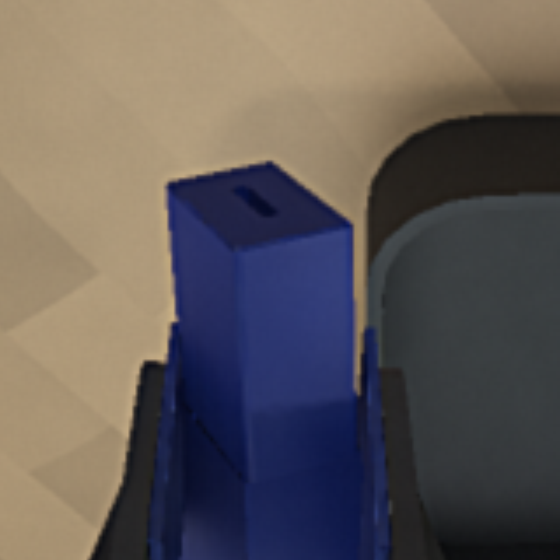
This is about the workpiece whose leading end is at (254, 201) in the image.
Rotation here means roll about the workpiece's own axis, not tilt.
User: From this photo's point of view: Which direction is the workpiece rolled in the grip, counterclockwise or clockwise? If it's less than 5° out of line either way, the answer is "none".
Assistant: Counterclockwise
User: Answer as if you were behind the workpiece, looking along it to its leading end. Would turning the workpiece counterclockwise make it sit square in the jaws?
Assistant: Yes
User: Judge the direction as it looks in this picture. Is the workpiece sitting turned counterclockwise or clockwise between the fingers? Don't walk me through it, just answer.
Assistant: Counterclockwise
